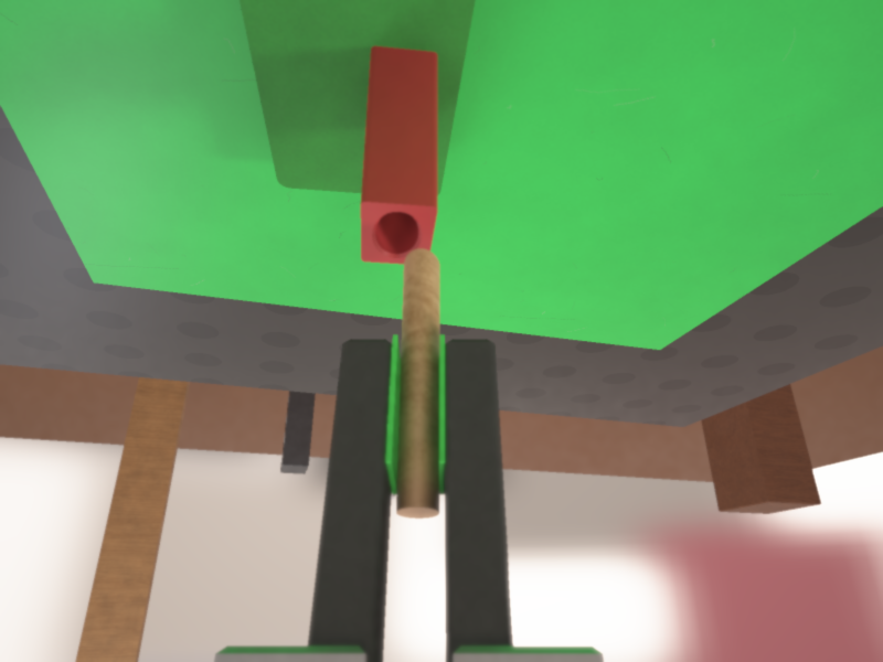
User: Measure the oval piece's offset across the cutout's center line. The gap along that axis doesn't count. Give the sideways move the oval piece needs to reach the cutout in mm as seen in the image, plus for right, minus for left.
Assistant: -5 mm
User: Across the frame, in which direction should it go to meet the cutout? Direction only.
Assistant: left
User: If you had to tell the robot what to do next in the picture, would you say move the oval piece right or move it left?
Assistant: I'd say move it left.
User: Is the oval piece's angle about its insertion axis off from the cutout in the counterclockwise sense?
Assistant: Yes.
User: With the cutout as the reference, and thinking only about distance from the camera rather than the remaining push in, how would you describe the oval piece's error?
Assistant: Further from the camera than the target
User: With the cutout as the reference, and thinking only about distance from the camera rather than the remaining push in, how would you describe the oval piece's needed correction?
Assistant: Closer to the camera
